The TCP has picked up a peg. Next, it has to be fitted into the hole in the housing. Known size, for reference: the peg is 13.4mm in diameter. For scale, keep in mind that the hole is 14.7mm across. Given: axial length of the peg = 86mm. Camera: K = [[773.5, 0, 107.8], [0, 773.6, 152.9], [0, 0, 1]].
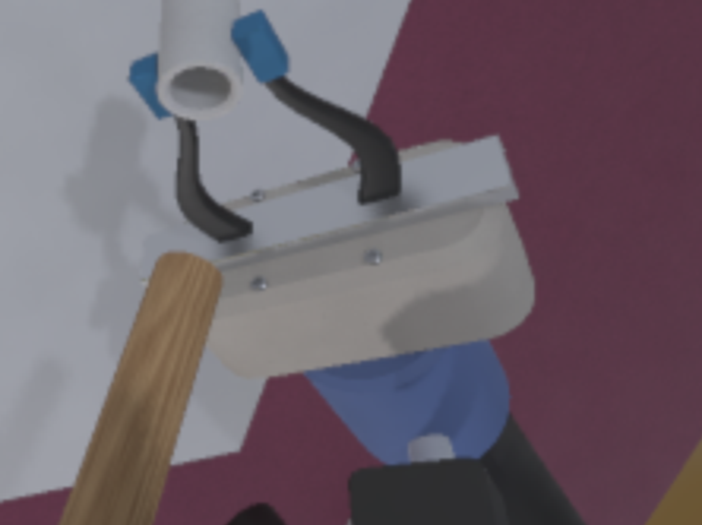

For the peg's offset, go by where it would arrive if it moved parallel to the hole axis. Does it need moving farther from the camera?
Yes.

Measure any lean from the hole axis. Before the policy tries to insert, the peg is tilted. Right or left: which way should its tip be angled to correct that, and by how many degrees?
Left, 15 degrees

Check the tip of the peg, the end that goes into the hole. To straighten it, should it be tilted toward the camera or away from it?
Toward the camera

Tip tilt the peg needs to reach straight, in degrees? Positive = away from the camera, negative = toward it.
-4°

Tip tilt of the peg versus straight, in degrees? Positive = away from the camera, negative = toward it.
+4°

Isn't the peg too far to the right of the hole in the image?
No

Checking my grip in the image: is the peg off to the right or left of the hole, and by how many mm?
Left, 2.1 mm
